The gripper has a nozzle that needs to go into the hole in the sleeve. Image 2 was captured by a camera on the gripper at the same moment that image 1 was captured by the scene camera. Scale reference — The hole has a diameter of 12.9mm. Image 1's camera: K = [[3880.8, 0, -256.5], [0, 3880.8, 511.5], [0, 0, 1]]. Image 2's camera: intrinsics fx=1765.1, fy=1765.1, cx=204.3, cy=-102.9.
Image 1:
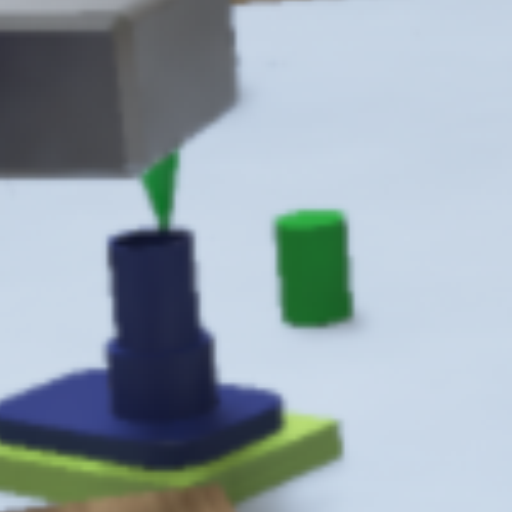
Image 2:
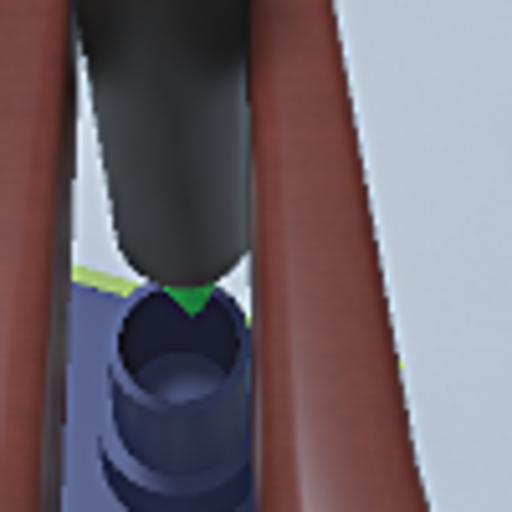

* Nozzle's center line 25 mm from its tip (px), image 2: x=181, y=195
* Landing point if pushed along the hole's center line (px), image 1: x=165, y=232
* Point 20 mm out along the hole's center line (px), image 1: x=139, y=127
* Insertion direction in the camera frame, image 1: [0.12, 0.95, 0.30]
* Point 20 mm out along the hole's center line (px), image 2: x=176, y=258
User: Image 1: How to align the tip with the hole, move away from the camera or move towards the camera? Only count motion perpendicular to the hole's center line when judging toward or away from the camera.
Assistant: Towards
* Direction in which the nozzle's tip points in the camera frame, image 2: [0.04, 0.60, 0.80]
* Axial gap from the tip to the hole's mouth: 1.2 mm
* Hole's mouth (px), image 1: x=149, y=237
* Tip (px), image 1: x=165, y=226
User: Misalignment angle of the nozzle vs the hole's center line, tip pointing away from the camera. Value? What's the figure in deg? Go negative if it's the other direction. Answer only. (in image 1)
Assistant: -0.5
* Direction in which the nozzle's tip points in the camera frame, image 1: [0.16, 0.95, 0.28]
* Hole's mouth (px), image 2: x=178, y=342
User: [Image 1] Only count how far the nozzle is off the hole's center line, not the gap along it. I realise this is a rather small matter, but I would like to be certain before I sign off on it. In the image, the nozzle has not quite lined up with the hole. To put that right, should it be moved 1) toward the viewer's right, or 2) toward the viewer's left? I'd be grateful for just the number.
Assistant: 2
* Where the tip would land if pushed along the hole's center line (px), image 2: x=193, y=308
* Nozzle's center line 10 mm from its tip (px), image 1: x=158, y=171
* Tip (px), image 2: x=193, y=304
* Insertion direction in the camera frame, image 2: [0.00, 0.61, 0.80]
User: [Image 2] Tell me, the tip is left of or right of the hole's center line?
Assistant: Right
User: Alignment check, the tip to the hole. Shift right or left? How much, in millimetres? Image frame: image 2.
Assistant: 1.6 mm left
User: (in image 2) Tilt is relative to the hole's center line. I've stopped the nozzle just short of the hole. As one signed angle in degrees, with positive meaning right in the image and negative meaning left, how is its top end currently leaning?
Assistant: -2.2°
